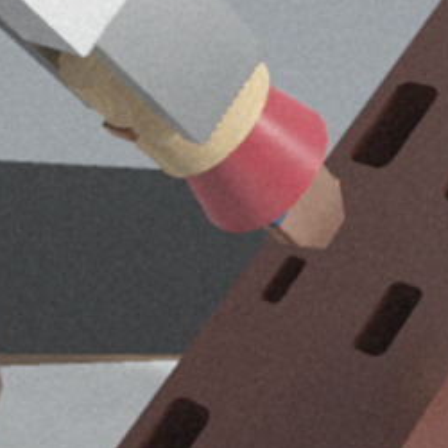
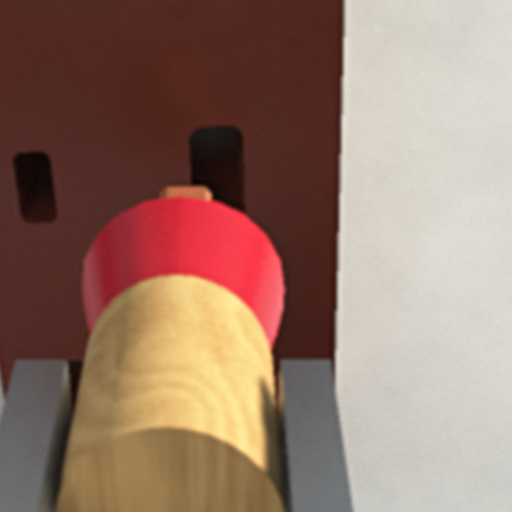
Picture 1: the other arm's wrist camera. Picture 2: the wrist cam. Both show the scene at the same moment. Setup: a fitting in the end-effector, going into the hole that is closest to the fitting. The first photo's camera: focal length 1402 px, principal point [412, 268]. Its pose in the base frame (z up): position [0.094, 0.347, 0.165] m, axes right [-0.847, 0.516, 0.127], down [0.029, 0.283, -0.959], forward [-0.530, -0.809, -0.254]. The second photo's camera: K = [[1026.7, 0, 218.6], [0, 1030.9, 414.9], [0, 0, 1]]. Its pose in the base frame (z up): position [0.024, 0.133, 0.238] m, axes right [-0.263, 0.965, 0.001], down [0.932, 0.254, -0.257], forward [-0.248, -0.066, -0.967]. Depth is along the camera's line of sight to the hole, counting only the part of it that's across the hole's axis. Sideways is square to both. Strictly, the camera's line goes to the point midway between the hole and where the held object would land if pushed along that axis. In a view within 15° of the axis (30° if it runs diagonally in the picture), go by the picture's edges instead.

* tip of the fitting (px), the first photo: [329, 231]
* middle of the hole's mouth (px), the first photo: [387, 318]
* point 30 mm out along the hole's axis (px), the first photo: [326, 234]
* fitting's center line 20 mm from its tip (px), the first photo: [274, 177]
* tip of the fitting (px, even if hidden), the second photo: [187, 212]
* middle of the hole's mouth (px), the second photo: [217, 178]
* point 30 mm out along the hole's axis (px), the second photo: [226, 248]
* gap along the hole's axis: 24 mm
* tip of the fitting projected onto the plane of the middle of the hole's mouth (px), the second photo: [184, 160]
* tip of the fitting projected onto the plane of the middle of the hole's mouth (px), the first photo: [377, 298]
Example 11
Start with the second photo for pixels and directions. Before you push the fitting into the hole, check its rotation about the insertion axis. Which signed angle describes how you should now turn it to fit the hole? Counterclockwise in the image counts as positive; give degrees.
+2°
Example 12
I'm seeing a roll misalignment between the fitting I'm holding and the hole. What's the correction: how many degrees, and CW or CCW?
2° CCW
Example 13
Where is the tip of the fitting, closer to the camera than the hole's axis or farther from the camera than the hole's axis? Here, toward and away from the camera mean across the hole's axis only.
closer
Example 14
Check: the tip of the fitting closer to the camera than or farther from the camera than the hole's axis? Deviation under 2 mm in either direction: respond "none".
closer
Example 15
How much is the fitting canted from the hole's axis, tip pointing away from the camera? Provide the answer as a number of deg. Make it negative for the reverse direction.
-6
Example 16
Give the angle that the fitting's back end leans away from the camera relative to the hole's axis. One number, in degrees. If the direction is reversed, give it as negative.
6
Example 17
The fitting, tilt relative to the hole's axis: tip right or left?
right
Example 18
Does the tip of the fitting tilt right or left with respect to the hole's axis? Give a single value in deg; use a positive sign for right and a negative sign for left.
3
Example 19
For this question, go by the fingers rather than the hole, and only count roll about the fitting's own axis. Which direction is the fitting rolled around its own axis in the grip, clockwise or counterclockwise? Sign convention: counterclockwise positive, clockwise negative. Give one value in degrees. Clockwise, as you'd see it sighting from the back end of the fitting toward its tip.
0
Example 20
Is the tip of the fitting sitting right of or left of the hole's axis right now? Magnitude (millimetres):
5 mm left
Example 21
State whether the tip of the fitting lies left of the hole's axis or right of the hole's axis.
left
